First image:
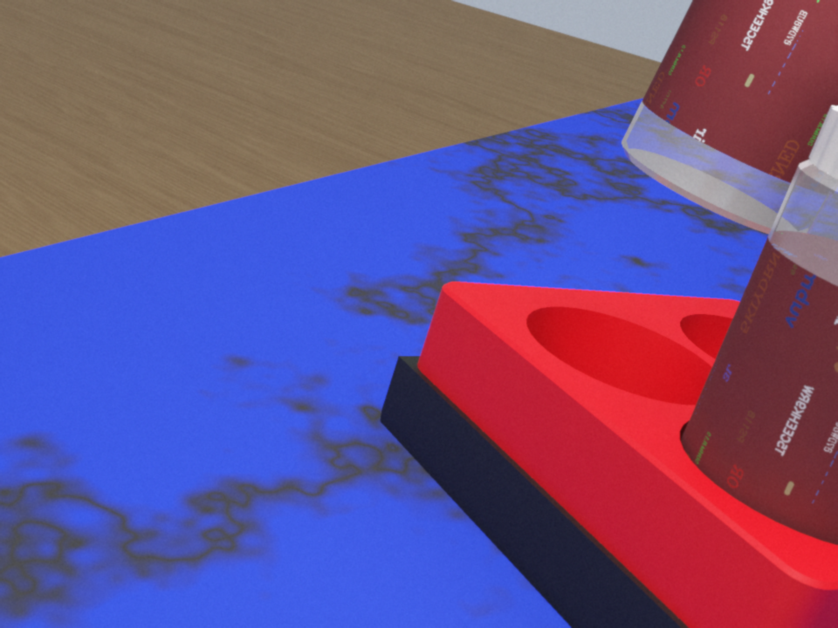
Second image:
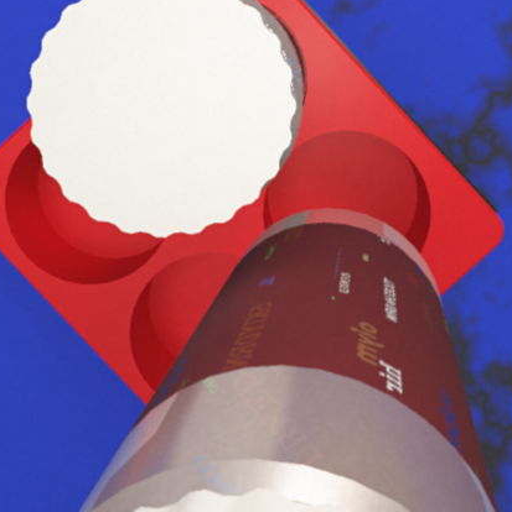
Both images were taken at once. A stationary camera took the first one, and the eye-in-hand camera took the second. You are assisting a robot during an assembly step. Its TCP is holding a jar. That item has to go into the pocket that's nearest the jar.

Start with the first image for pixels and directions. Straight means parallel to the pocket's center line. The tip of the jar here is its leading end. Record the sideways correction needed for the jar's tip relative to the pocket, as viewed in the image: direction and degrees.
Right, 6.7°

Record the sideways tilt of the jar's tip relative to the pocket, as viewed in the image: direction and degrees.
Left, 6.7°

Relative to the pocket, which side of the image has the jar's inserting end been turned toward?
Left

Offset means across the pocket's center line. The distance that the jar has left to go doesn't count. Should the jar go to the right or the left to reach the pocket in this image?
The left

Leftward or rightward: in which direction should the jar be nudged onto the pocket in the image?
Leftward

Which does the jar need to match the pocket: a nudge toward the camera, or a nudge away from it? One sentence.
It needs a nudge toward the camera.

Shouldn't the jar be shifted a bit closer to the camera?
Yes
